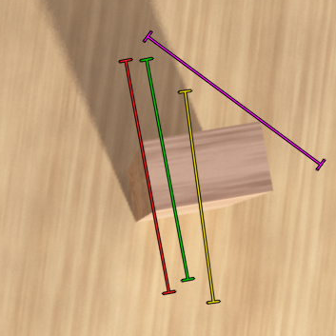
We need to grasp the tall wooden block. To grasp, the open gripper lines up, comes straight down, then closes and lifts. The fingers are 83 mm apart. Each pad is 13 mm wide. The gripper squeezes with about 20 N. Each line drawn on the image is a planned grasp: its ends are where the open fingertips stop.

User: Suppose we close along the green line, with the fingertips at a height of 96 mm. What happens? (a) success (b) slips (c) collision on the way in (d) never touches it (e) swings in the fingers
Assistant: a
